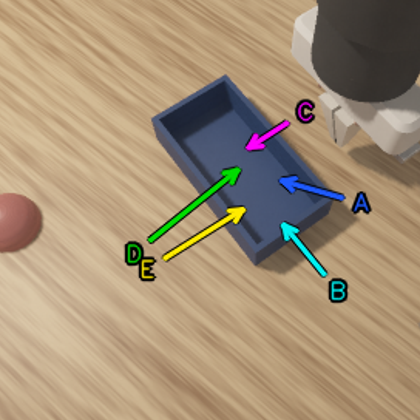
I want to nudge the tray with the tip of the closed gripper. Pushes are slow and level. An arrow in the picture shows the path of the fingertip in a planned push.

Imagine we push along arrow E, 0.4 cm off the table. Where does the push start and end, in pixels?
From [165, 258] to [242, 209]

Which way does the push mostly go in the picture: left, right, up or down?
right

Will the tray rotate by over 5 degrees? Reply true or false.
true
